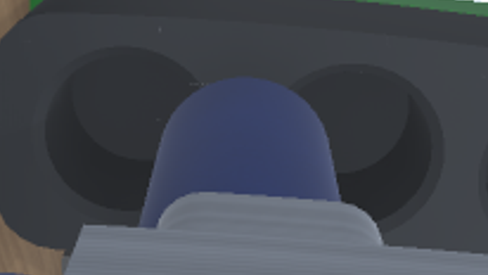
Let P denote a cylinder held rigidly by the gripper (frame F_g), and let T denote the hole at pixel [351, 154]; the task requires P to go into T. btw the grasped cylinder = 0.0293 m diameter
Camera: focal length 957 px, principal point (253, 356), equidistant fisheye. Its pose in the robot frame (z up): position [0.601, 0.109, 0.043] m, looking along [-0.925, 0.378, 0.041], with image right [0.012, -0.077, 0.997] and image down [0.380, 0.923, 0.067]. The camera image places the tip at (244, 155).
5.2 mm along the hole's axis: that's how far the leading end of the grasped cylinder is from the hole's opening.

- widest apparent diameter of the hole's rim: 165 px
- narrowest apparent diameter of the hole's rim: 154 px
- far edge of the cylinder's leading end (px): (255, 220)
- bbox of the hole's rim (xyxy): [268, 74, 433, 230]
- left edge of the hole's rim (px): (269, 165)
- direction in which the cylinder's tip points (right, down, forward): [0.00, -0.54, 0.84]
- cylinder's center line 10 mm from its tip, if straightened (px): (244, 175)
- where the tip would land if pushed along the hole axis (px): (244, 145)
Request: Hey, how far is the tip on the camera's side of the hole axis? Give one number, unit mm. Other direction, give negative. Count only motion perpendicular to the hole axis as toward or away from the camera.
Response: 4.3
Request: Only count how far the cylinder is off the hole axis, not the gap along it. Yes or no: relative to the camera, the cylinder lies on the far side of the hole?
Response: No
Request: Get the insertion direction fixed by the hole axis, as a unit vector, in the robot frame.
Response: [-0.99, -0.16, 0.00]
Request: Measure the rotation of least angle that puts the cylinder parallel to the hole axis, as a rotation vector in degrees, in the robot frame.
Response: [0, 0, -1]
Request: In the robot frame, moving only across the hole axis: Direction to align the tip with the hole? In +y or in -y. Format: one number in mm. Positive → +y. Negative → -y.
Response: 0.1
